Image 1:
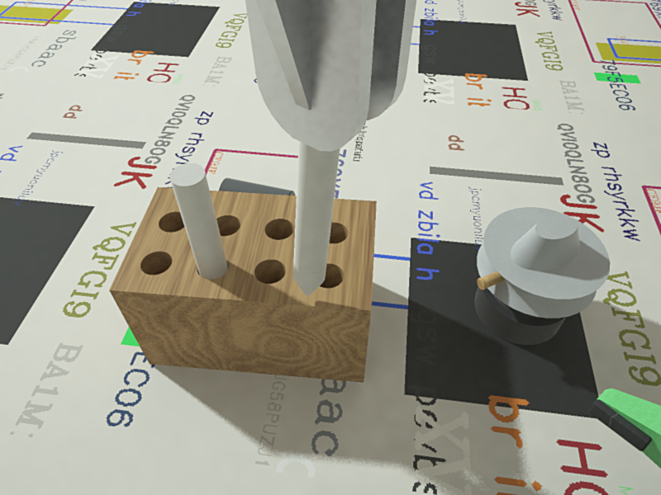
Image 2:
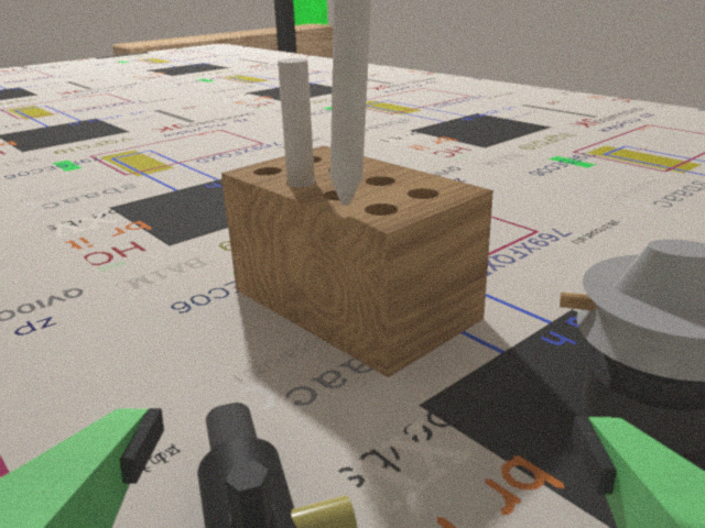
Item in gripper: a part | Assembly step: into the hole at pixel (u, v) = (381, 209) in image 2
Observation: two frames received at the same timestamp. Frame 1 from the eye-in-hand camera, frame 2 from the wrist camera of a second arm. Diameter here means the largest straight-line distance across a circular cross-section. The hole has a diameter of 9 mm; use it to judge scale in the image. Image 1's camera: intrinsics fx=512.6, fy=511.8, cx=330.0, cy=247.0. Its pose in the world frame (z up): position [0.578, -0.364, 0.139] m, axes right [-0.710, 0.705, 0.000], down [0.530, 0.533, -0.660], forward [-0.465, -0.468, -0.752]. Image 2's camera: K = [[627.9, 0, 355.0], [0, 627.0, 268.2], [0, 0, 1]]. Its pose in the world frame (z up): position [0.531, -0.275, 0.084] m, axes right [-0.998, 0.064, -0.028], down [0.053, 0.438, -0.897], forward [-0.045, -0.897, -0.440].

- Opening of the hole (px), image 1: [328, 275]
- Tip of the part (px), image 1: [307, 292]
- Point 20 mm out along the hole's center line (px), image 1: [327, 226]
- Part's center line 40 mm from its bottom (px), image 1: [316, 177]
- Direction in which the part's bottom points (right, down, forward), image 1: [-0.08, 0.67, 0.74]
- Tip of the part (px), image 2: [345, 203]
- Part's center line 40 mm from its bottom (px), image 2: [351, 39]
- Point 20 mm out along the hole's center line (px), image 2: [380, 133]
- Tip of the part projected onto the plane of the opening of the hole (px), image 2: [345, 213]
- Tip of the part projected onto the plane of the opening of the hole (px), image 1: [308, 298]
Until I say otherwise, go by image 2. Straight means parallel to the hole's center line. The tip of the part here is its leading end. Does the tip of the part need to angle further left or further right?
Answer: Further right
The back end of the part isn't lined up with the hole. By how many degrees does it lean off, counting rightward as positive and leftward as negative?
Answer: +4°
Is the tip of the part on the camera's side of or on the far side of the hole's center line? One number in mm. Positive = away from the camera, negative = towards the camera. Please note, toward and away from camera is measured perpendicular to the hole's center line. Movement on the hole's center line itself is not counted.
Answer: -2.3
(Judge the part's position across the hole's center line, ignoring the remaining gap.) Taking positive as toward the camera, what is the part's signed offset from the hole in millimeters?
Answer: +2.3 mm
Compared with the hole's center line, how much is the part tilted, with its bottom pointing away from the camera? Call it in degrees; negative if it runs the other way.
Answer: 2
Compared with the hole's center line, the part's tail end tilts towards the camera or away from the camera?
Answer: Towards
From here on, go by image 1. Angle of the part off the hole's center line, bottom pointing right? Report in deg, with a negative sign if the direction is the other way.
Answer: -5
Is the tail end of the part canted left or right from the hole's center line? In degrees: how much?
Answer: Right, 5°
